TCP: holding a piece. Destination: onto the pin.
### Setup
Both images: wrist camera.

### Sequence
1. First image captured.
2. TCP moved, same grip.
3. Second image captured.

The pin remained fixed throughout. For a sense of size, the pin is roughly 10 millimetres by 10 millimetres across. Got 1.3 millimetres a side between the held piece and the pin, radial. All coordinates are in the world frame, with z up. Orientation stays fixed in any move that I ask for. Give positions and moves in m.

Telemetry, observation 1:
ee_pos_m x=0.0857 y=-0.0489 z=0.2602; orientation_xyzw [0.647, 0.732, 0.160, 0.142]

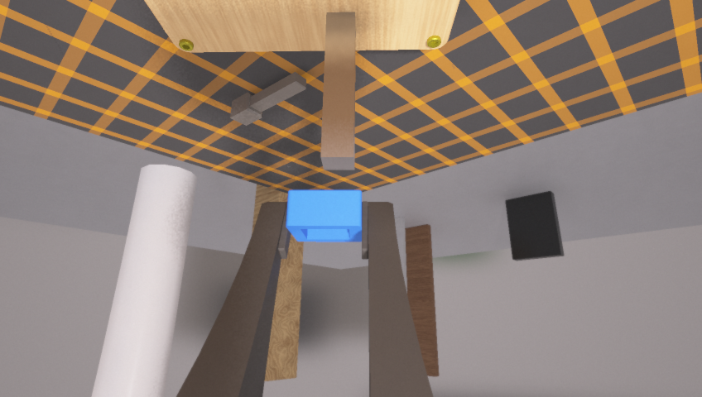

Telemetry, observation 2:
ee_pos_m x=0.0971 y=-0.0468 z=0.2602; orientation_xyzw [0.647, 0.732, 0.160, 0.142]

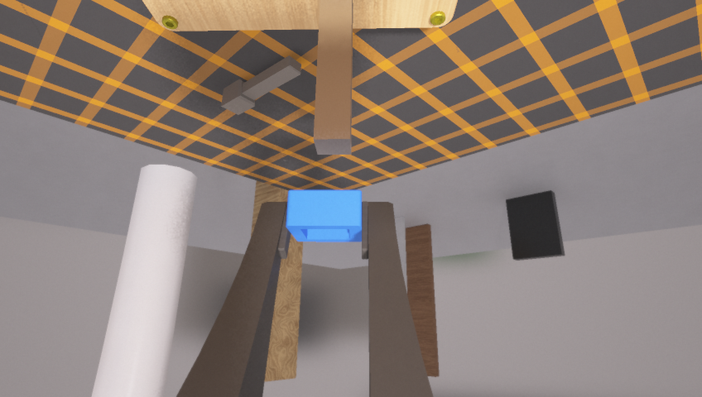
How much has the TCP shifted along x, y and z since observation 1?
x=0.0114 y=0.0021 z=0.0000
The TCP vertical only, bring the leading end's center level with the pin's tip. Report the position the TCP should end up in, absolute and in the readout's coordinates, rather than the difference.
x=0.0971 y=-0.0468 z=0.2456
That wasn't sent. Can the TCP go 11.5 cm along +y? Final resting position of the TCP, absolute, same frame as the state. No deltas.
x=0.0971 y=0.0682 z=0.2602
